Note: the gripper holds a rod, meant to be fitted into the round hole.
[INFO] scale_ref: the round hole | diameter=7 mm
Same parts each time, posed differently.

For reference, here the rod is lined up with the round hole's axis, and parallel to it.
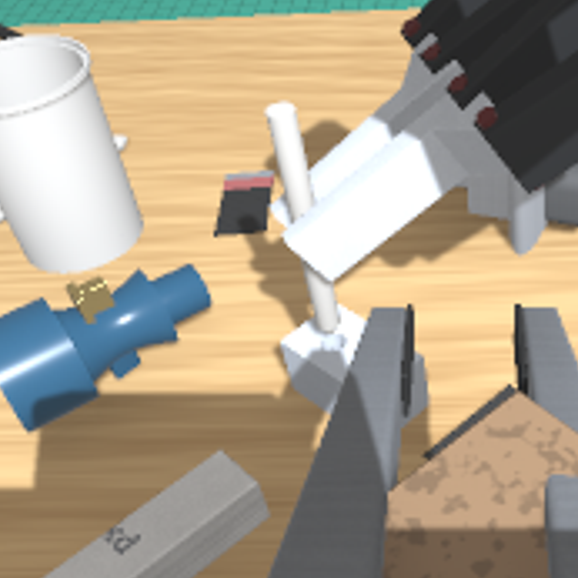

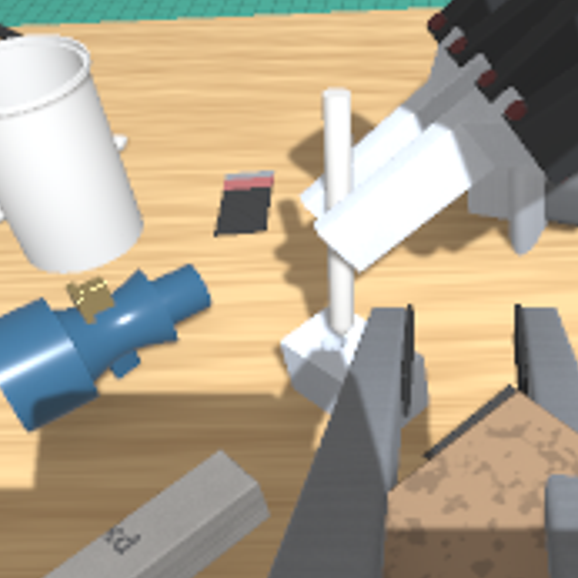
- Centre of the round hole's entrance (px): (333, 342)
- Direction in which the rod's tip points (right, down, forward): [-0.06, 0.81, 0.58]

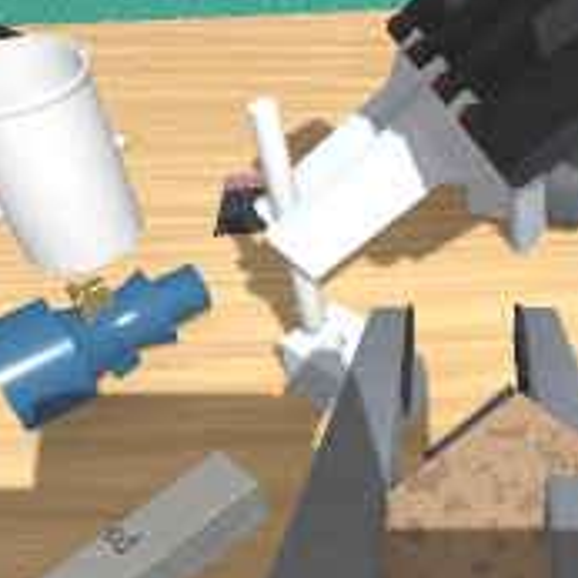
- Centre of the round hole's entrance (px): (333, 342)
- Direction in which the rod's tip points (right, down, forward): [0.06, 0.71, 0.71]

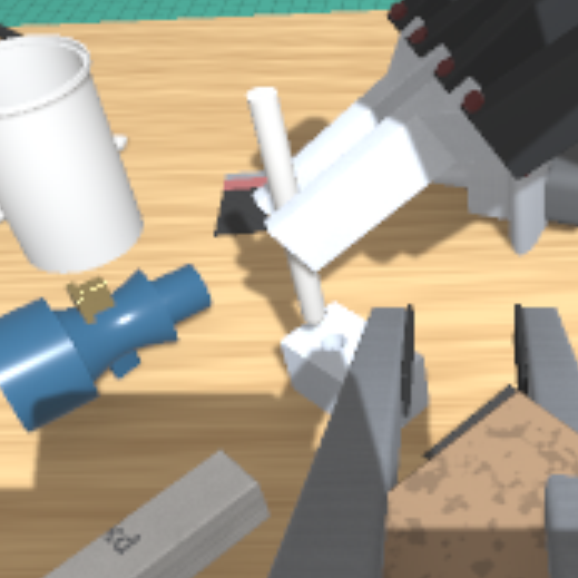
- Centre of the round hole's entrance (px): (333, 342)
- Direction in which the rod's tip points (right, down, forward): [0.06, 0.71, 0.71]

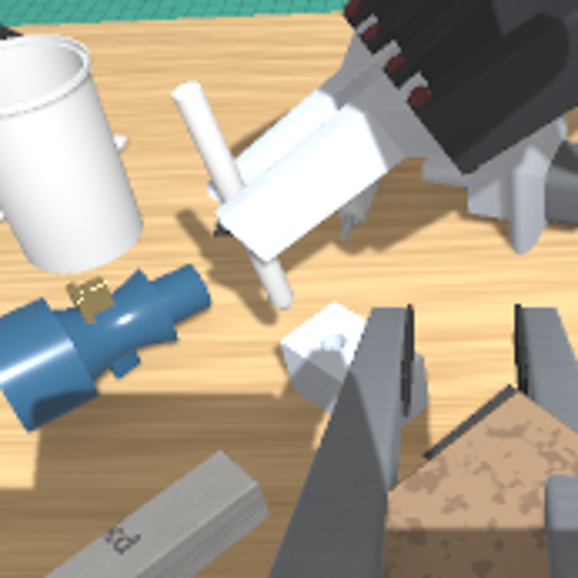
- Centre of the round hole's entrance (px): (333, 342)
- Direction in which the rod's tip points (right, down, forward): [0.17, 0.66, 0.73]

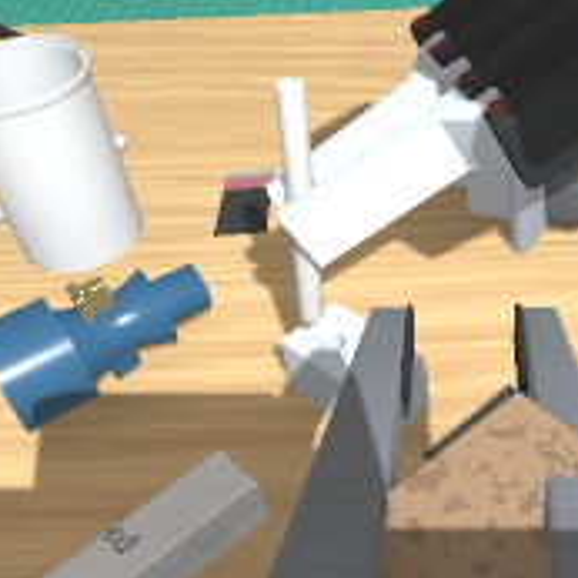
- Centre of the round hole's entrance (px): (333, 342)
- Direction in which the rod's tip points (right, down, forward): [-0.04, 0.75, 0.66]

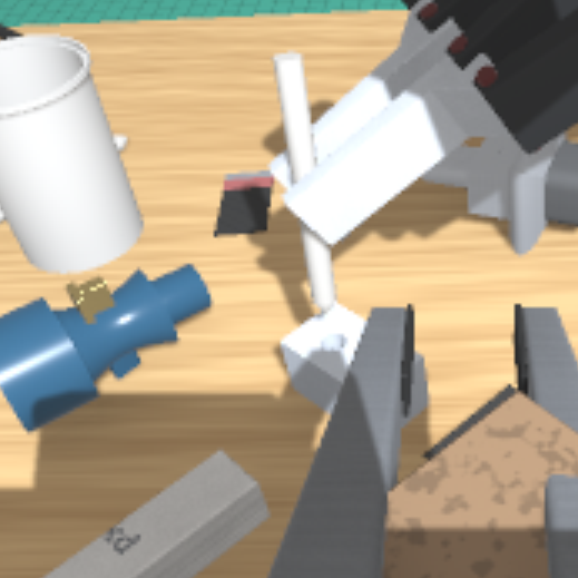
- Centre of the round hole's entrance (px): (333, 342)
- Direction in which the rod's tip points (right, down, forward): [0.04, 0.83, 0.56]

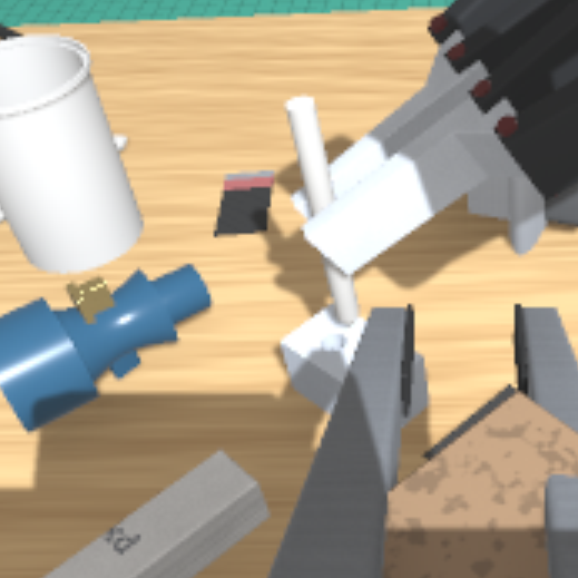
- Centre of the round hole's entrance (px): (333, 342)
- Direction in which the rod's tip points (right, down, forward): [0.07, 0.71, 0.70]
